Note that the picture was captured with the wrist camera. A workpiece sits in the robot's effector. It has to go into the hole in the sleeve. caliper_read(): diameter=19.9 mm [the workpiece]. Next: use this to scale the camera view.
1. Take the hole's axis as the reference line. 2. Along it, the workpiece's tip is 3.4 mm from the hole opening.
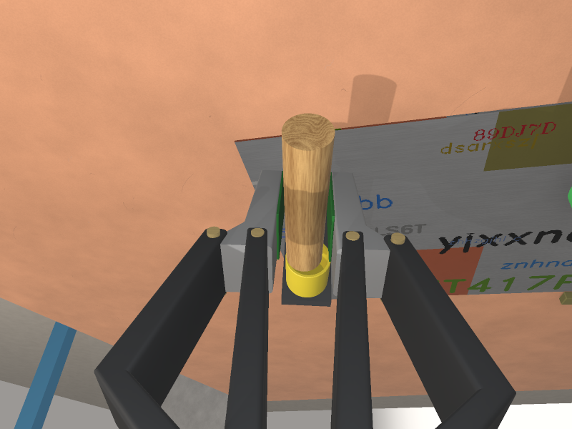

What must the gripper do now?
Move the workpiece 2 mm right and 1 mm away from the camera. Then guide it straight in.
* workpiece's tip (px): (304, 255)
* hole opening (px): (308, 257)
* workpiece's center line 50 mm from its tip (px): (305, 201)
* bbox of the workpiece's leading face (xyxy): [286, 240, 321, 271]
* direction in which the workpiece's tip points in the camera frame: [0.02, 0.58, 0.82]
